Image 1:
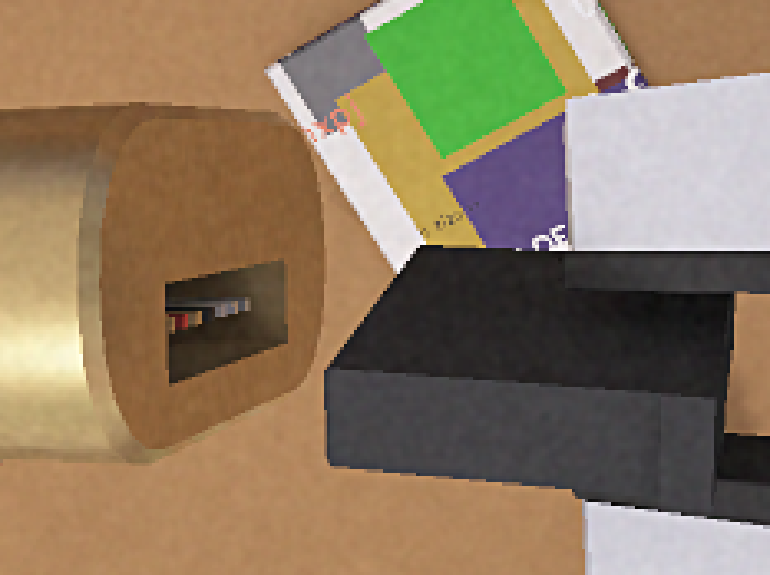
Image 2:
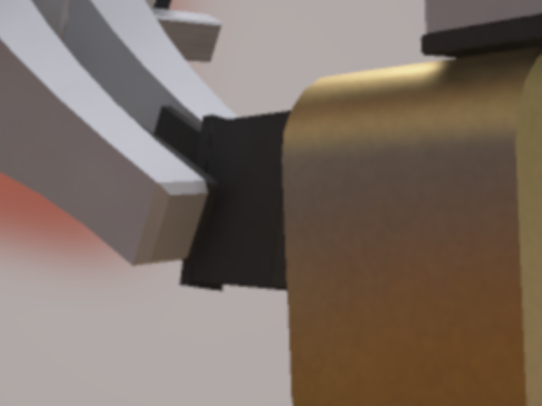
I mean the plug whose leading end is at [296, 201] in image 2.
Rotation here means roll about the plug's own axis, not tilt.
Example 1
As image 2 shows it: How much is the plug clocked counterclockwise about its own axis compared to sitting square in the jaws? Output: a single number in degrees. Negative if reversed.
-13
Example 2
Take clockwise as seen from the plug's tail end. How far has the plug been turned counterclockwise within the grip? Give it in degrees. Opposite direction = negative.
13
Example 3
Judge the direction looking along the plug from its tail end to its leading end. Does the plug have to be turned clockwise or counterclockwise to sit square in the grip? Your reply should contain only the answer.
Clockwise
